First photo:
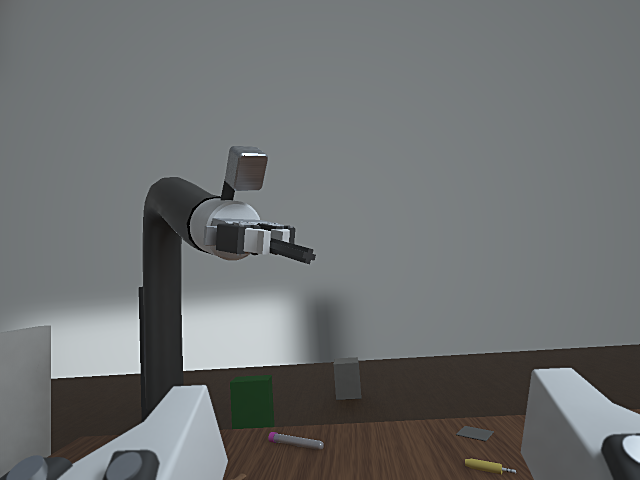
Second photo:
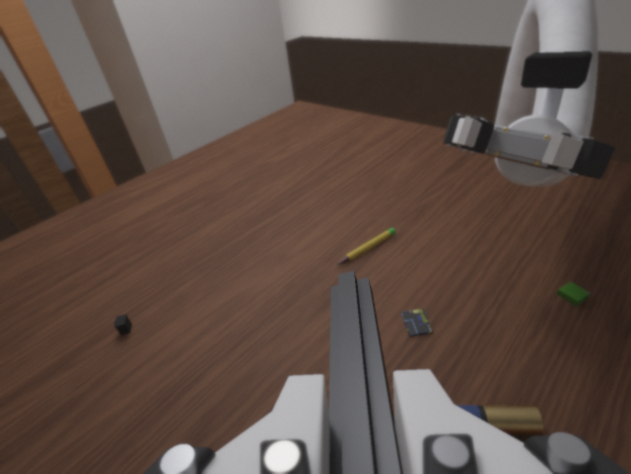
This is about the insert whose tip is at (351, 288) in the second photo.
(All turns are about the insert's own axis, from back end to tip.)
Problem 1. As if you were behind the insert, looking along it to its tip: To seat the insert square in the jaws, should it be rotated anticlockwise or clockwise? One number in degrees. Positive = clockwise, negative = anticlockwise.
+12
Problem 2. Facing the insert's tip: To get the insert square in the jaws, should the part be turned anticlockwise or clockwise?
Anticlockwise
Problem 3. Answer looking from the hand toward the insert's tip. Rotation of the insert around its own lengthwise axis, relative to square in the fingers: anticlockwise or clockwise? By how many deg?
12° anticlockwise
